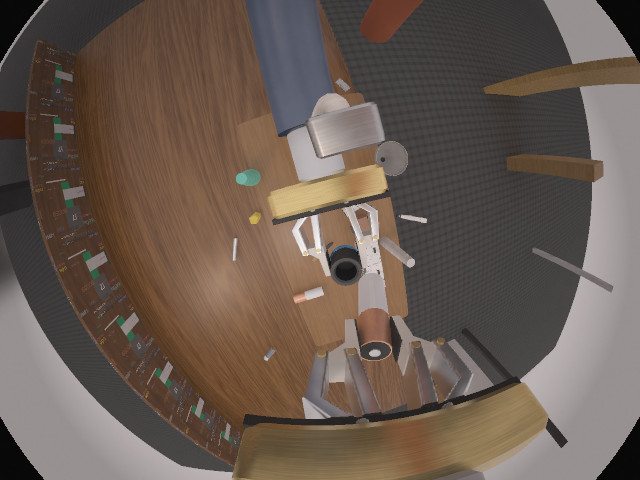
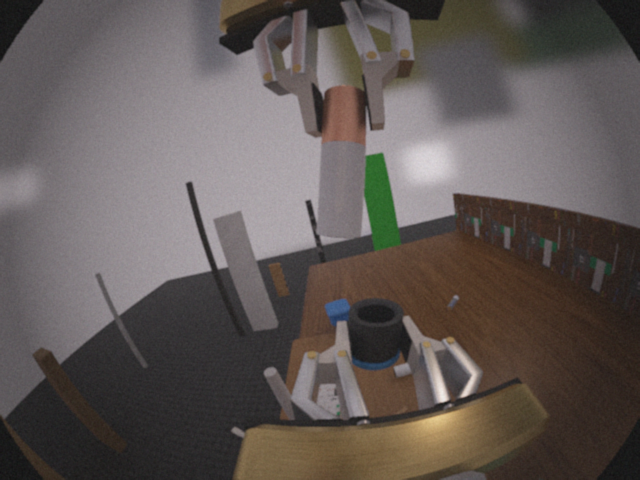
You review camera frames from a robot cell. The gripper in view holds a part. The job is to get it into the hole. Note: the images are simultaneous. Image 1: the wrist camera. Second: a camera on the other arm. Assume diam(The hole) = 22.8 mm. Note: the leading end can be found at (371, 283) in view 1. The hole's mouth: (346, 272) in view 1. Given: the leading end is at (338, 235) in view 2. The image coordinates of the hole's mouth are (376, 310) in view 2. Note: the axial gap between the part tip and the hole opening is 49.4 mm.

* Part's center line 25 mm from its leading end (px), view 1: (372, 302)
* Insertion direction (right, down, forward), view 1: [0.07, -0.34, 0.94]
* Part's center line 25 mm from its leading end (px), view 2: (341, 181)
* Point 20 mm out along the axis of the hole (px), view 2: (377, 280)
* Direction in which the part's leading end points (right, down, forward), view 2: [-0.05, 0.99, 0.16]
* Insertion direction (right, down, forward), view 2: [0.05, 0.97, 0.23]
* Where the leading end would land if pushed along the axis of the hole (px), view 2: (340, 324)
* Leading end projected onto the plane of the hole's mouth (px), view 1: (364, 258)
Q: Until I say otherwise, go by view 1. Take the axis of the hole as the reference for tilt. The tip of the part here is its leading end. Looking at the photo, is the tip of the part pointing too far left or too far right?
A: It's pointing too far right.
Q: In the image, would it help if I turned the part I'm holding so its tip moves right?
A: No
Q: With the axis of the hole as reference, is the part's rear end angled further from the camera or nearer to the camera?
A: Further
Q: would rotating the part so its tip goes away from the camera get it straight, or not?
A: yes
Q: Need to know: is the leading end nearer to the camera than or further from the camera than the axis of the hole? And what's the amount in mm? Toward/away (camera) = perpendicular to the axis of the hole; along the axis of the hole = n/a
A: Nearer, 12.5 mm
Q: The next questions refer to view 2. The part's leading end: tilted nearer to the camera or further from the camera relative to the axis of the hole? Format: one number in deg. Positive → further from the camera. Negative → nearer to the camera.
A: -5
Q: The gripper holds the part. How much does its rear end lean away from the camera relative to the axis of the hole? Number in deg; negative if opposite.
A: 5
